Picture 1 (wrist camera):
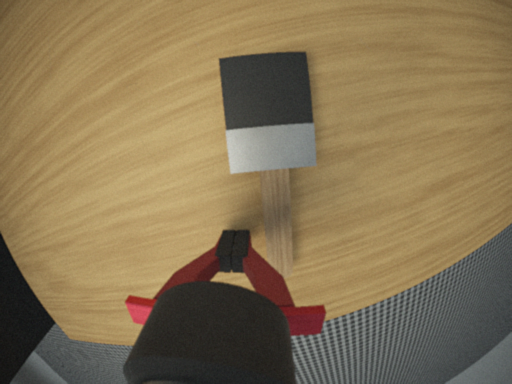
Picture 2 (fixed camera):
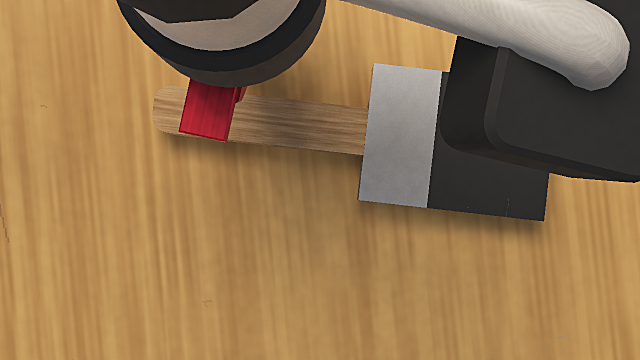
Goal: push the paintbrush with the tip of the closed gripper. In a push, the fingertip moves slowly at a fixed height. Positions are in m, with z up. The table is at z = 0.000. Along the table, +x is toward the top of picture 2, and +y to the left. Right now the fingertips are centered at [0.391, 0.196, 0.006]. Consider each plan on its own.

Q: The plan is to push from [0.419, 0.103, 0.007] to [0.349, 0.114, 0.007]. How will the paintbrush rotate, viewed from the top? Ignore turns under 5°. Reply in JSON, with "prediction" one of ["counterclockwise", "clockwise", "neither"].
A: {"prediction": "clockwise"}

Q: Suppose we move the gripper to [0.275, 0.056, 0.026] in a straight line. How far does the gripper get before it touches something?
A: About 0.018 m

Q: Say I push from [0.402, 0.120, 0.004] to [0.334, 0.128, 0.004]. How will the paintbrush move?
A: It slides, and turns clockwise by about 35° (seen from above).

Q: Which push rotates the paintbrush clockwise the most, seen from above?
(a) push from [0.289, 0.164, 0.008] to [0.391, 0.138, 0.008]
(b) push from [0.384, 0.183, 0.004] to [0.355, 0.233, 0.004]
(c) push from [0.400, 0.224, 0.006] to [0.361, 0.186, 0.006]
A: (a)

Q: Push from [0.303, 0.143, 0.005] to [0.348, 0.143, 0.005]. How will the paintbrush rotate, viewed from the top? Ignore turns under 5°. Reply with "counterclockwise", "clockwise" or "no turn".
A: no turn

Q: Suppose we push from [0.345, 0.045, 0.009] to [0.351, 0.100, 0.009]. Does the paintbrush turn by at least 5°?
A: No.

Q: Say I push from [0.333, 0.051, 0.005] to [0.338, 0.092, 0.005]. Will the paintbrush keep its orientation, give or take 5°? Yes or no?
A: Yes

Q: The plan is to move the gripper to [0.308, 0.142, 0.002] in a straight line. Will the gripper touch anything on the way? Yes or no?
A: Yes
